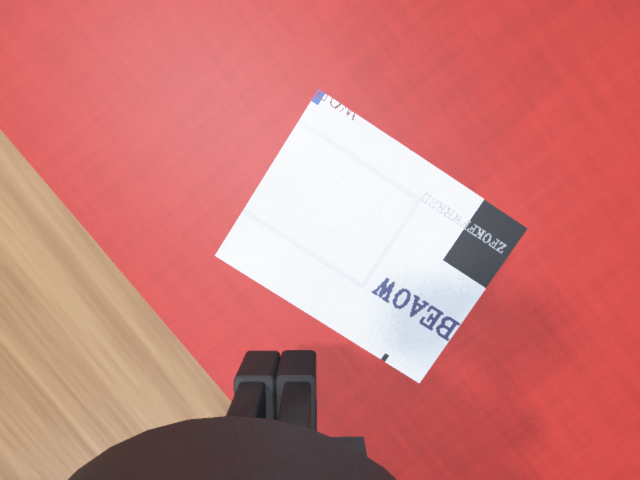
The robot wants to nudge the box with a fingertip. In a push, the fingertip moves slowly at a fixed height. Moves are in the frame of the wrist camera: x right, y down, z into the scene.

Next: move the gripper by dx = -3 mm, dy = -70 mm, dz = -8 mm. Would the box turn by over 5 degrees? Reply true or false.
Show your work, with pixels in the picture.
The push goes from (281, 389) to (269, 158).
In the picture, it goes mostly up.
The center of mass is at (359, 231). Projected to the push's height, it's at (363, 235).
The push's line passes left of the center of mass.
Pushing up, left of the center of mass, turns it clockwise.
Answer: true

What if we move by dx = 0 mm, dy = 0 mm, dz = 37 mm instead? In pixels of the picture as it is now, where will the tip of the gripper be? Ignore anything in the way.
(288, 356)

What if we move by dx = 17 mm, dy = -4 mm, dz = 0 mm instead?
(335, 375)
